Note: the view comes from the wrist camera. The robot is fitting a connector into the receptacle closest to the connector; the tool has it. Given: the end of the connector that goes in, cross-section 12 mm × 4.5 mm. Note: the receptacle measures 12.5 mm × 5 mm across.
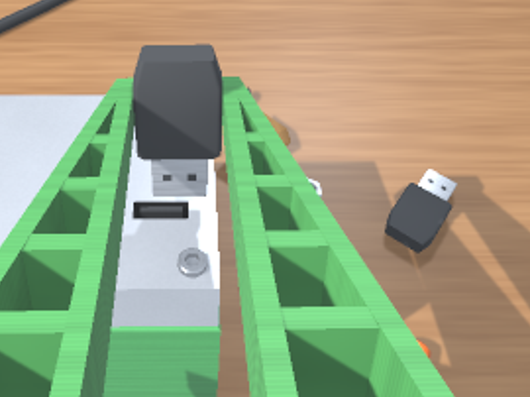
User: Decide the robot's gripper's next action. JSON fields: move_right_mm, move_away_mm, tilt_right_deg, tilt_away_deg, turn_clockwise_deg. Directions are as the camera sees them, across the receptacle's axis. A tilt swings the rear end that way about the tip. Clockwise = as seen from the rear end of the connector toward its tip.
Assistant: {"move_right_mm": -4.5, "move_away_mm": -1.5, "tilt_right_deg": 0, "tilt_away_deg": -6, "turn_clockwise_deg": 1}

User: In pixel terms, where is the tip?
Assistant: (180, 189)

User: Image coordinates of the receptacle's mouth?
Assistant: (160, 210)

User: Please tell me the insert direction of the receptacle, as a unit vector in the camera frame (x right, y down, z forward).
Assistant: [0.01, 0.78, 0.63]

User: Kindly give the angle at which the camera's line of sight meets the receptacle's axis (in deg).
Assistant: 38°

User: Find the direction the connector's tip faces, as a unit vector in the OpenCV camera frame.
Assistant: [0.01, 0.84, 0.54]

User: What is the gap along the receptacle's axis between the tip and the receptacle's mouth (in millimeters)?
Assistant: 4.9 mm

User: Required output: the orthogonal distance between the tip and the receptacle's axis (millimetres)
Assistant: 4.7 mm
